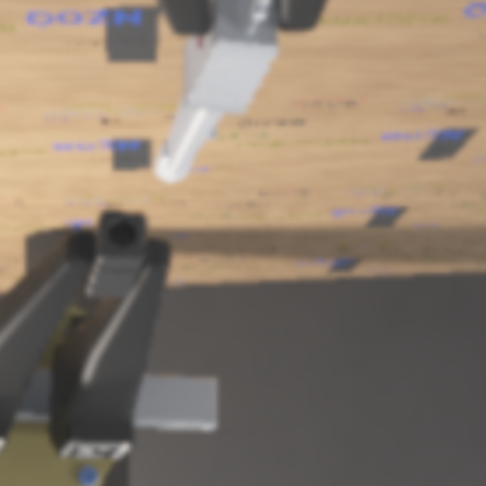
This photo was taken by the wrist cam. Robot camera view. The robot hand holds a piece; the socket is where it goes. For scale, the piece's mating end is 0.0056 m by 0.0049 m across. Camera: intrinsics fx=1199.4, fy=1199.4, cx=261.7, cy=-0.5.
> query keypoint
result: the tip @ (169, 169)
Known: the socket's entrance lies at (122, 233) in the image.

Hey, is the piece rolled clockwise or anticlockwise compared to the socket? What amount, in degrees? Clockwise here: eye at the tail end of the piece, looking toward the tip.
Can't tell exactly from this view: somewhere between 20 deg clockwise and 9 deg anticlockwise. A closer look or another angle would help.
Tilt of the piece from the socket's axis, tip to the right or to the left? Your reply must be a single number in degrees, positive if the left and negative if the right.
2
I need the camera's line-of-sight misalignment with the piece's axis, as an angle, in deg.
27
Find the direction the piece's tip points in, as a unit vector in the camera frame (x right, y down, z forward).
[-0.26, 0.53, 0.81]
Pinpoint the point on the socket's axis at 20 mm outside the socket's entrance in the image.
(138, 190)
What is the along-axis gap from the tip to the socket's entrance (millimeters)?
30
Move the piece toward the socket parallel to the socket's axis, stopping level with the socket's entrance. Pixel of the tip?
(143, 235)
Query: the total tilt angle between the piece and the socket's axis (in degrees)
2
